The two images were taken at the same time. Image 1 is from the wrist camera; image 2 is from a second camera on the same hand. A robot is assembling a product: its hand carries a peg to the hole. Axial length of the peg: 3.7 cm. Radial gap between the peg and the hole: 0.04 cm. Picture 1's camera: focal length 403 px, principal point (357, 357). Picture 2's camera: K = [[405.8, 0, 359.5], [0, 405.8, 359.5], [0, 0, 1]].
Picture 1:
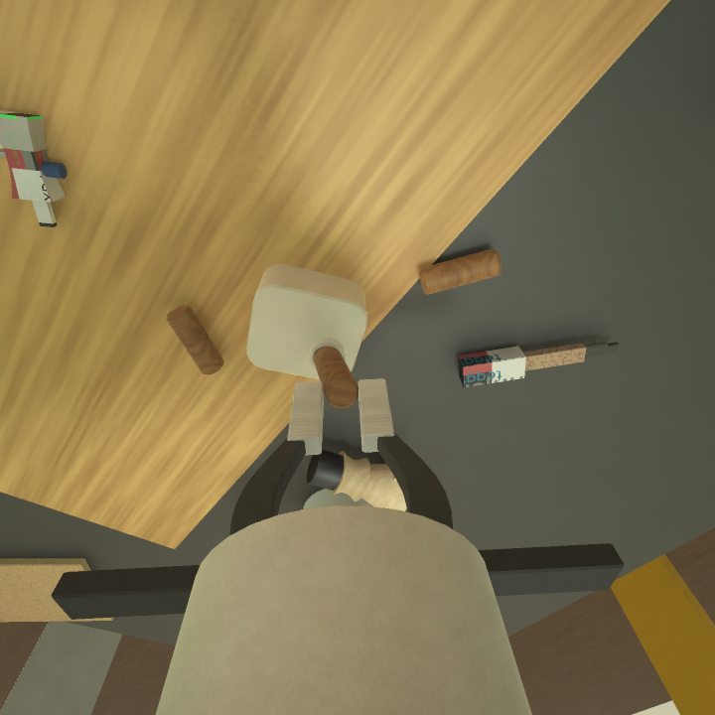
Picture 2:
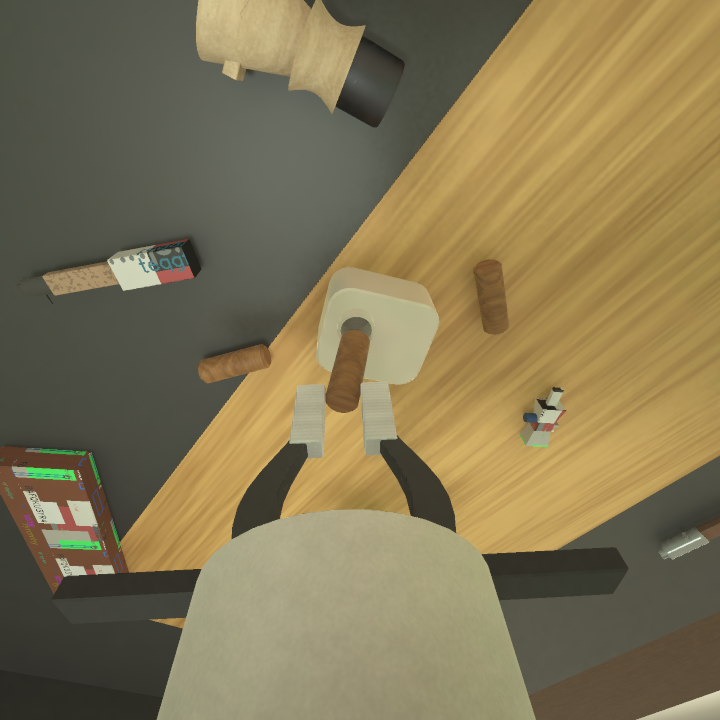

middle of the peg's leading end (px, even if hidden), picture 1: (327, 358)
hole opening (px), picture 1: (327, 358)
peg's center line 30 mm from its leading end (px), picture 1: (339, 386)
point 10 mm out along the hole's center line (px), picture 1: (326, 370)
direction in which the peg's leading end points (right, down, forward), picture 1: [-0.23, -0.37, 0.90]
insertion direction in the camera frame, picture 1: [-0.04, -0.56, 0.83]
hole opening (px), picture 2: (356, 330)
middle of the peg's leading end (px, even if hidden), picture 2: (355, 339)
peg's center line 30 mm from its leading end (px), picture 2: (344, 390)
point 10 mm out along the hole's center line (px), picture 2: (357, 342)
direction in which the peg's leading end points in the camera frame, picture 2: [0.15, -0.71, 0.69]
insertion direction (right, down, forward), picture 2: [-0.04, -0.56, 0.83]
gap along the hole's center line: 4 mm
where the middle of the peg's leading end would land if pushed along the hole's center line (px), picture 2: (355, 335)
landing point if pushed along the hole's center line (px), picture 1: (327, 354)

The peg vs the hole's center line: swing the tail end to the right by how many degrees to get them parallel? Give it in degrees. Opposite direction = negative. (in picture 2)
11

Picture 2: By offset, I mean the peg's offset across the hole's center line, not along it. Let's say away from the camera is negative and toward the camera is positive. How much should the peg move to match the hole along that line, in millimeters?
+2 mm

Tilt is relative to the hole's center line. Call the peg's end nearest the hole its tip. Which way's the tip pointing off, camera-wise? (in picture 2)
Toward the camera.

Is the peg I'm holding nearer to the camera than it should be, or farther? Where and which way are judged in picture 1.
It's nearer than it should be.

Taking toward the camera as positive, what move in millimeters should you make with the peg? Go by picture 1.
-2 mm
